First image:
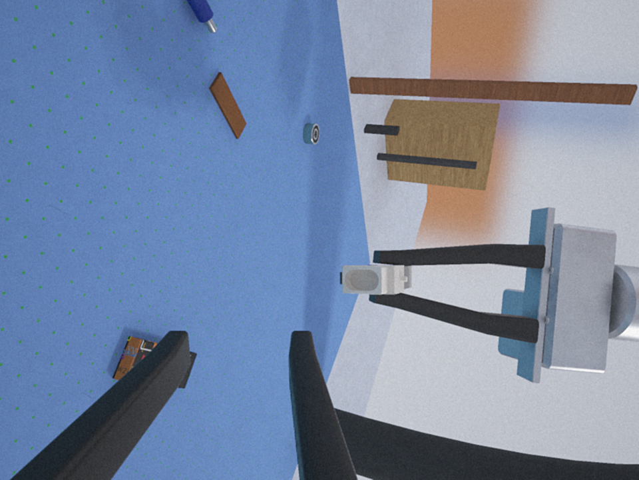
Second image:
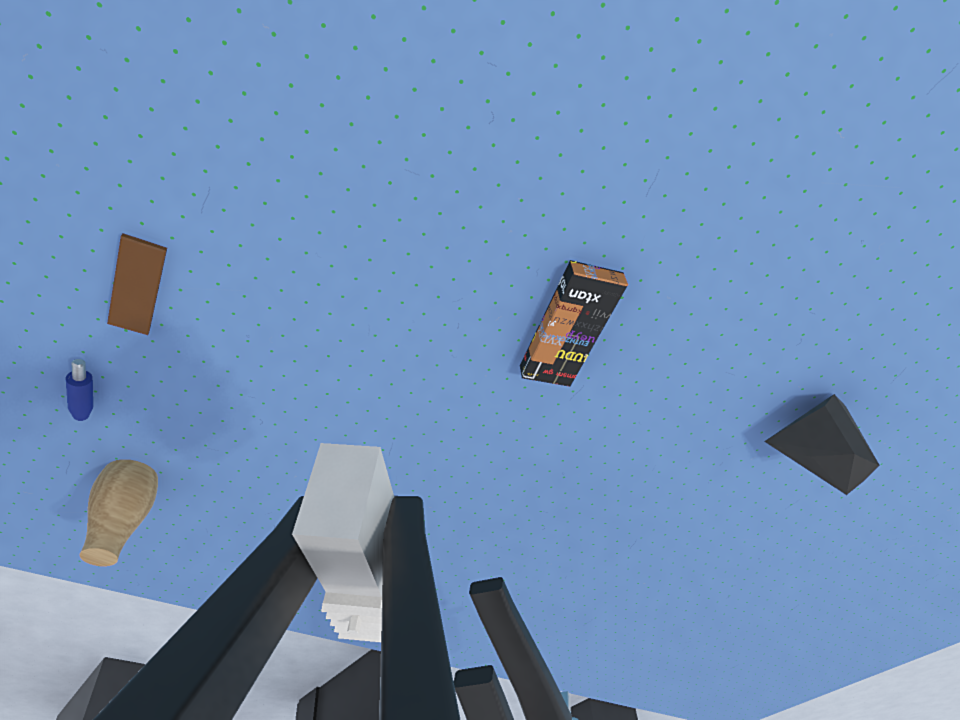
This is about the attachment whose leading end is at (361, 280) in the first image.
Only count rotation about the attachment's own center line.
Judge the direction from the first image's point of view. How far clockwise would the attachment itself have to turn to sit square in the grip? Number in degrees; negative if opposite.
6

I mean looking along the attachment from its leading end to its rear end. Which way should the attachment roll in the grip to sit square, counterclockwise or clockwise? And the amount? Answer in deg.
Clockwise, 6°
